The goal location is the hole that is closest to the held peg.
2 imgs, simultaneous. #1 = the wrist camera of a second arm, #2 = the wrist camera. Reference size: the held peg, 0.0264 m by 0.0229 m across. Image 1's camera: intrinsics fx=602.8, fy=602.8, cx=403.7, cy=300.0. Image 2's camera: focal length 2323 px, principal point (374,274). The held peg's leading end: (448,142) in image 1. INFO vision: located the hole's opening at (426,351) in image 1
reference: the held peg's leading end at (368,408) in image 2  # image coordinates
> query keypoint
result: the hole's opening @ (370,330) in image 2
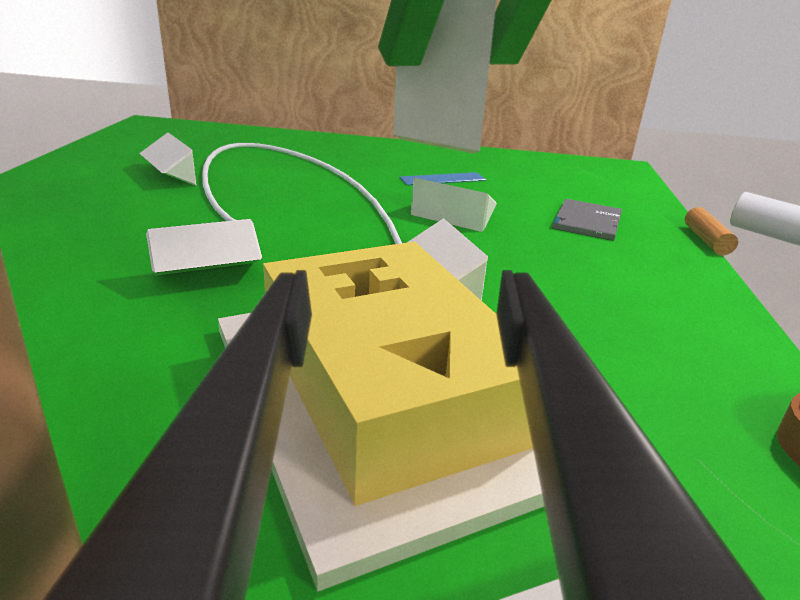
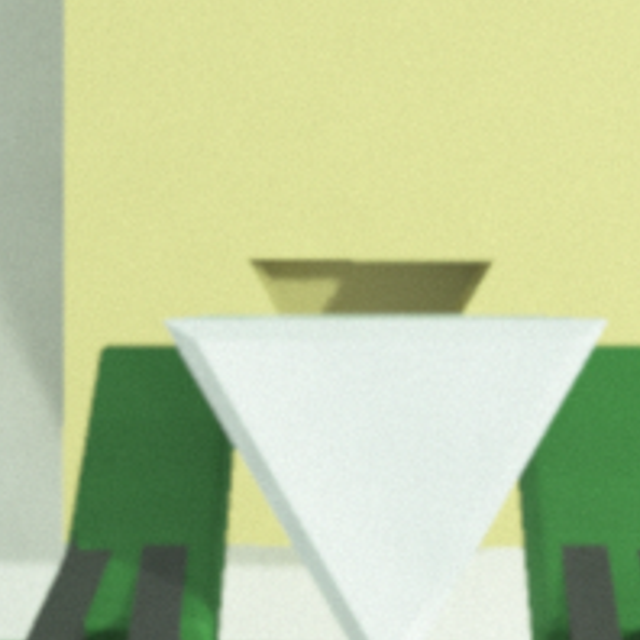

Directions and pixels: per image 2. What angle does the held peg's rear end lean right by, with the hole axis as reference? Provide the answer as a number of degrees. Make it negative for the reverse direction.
+1

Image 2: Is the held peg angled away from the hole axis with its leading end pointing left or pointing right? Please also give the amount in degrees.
1 degree left

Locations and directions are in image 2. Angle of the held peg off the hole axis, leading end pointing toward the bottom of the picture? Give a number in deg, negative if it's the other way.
+3

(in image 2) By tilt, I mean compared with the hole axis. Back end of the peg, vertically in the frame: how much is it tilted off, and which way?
3°, up

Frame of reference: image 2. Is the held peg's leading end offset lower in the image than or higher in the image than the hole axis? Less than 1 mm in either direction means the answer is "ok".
lower

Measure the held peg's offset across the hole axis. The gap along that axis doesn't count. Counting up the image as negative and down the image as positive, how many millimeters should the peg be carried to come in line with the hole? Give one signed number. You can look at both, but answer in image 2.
-2 mm
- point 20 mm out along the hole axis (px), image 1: (431,298)
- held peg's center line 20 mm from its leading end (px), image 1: (455,64)
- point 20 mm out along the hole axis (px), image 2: (369,344)
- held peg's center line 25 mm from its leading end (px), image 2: (375,424)
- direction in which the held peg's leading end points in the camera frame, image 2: [-0.02, 0.01, 1.00]
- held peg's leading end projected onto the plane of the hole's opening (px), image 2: (370,345)
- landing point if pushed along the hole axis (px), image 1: (428,353)
